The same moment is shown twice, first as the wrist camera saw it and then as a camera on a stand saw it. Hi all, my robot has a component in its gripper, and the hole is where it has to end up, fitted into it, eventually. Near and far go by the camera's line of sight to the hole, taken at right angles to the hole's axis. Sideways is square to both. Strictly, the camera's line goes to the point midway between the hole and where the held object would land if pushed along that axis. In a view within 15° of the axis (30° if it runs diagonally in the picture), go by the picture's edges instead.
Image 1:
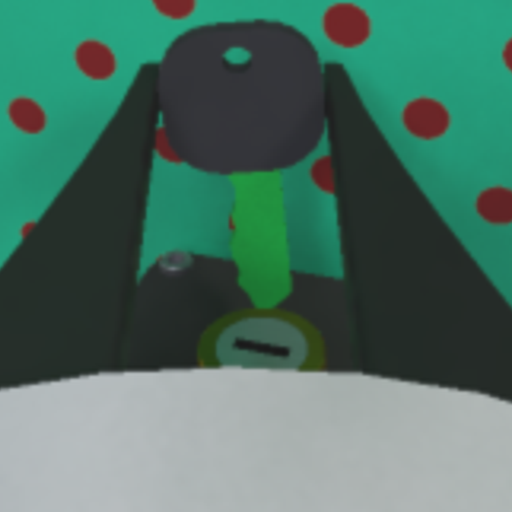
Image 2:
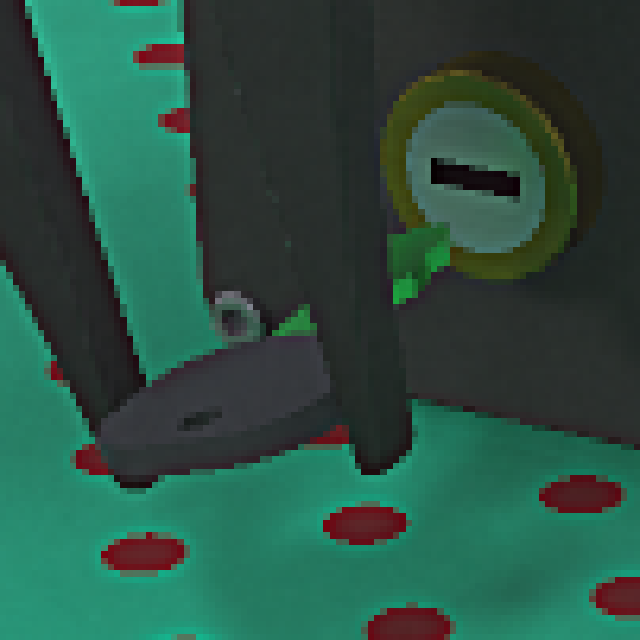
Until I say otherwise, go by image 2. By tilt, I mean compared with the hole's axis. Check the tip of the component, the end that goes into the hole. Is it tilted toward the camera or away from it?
Away from it

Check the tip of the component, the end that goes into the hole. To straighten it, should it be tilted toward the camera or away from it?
Toward the camera

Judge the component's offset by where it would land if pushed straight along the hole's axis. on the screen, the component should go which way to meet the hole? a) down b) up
b

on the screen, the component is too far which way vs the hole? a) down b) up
a

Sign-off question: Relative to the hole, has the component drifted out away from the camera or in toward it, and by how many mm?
Out away from the camera, 1.6 mm

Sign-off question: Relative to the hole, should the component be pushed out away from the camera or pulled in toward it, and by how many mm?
In toward the camera, 1.6 mm

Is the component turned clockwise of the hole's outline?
No.

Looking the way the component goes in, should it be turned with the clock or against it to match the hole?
With it

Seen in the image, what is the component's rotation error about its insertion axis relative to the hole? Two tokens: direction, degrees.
anticlockwise 16

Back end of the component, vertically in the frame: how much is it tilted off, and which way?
3°, down

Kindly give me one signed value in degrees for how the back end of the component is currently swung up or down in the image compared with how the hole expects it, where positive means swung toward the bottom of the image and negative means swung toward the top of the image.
+3°

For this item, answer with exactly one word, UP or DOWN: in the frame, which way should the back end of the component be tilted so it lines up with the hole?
UP
